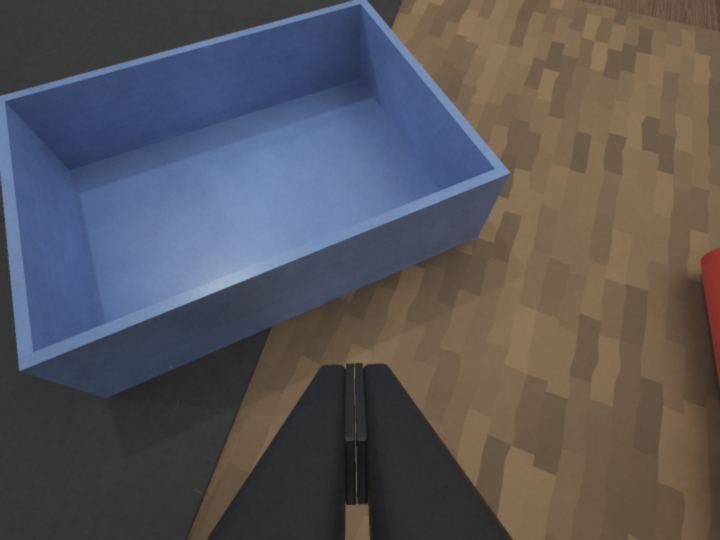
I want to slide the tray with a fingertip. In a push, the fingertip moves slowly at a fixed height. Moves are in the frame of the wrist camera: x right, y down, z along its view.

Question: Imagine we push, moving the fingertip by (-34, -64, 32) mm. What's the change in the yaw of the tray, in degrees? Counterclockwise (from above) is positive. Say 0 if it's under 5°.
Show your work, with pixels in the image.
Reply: The push goes from (354, 389) to (265, 191).
In the image, it goes mostly up.
The center of mass is at (255, 182). Projected to the push's height, it's at (241, 142).
The push's line passes through the center of mass.
Pushing up, through the center of mass, slides it with almost no turn.
Answer: 0
